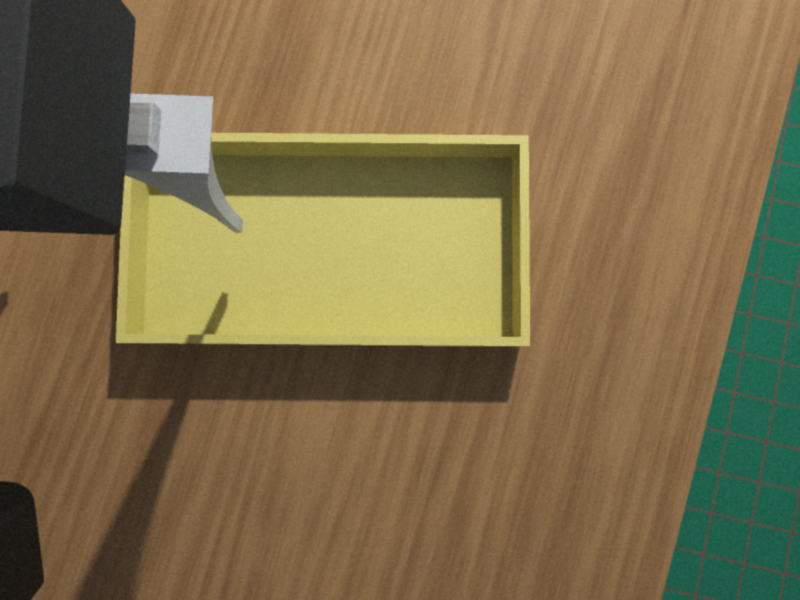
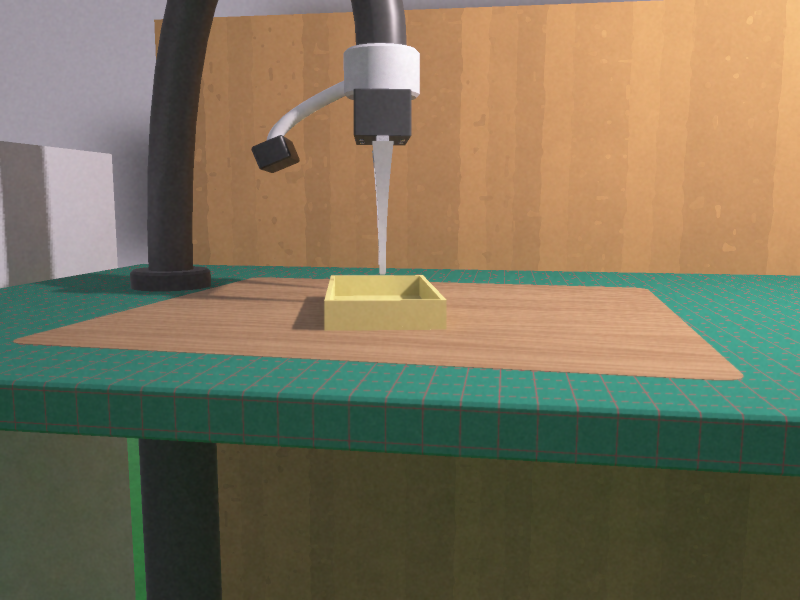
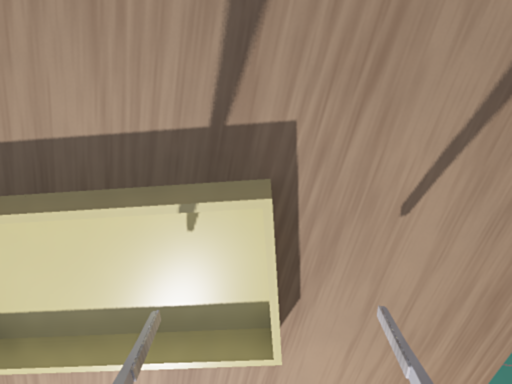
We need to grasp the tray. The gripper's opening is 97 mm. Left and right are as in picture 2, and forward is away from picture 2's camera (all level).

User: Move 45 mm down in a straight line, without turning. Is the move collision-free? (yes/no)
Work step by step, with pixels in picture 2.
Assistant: Path of the gripper's tip: (381, 269) to (381, 312)
Height above the table: 31 mm to -15 mm
After 28 mm, a finger hits the tray at (385, 302).
Answer: no
